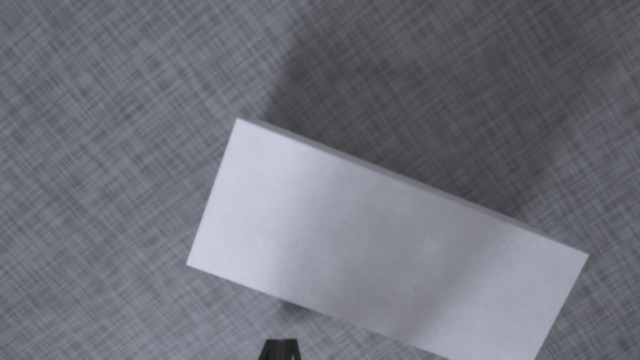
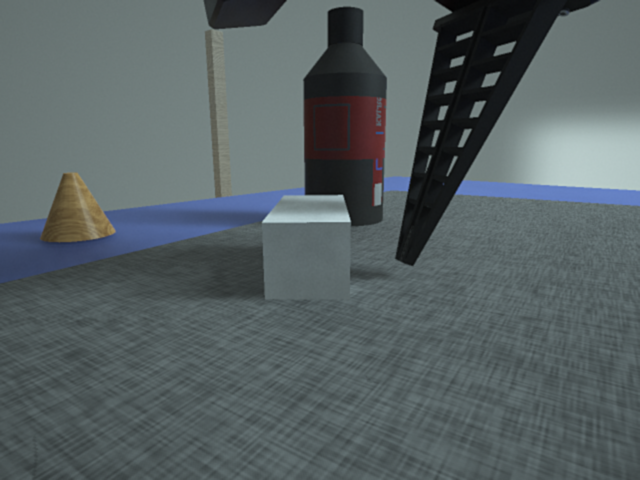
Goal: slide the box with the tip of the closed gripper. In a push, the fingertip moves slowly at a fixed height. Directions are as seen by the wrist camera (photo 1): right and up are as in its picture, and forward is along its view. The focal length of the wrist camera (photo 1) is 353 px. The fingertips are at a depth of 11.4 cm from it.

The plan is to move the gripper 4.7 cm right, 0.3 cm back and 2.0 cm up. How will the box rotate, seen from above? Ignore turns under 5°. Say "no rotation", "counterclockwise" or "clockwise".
counterclockwise

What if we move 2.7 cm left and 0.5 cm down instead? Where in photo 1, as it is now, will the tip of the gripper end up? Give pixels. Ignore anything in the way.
(199, 359)
